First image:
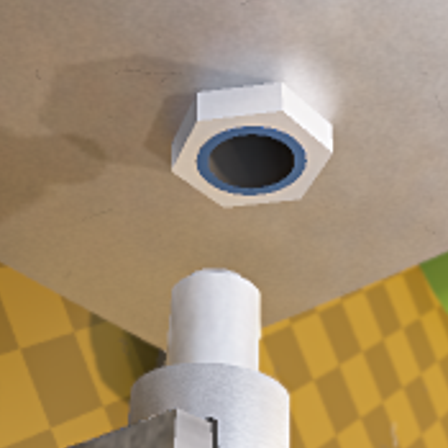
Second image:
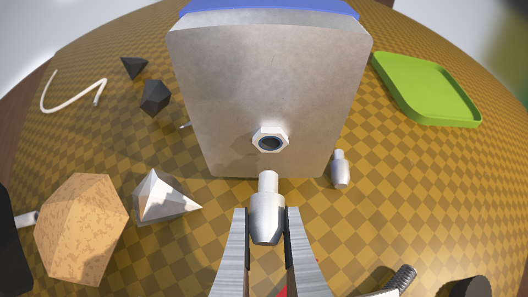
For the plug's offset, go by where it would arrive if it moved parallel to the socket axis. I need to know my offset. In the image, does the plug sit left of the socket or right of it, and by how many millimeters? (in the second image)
Left of it, 0.9 mm
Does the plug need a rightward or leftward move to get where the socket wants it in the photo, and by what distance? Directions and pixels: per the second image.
Rightward, 0.9 mm
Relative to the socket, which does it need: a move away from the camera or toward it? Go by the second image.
toward
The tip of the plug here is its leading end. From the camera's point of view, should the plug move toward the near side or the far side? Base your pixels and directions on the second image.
Toward the near side.
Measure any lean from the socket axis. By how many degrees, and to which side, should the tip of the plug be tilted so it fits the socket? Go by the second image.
2° to the left
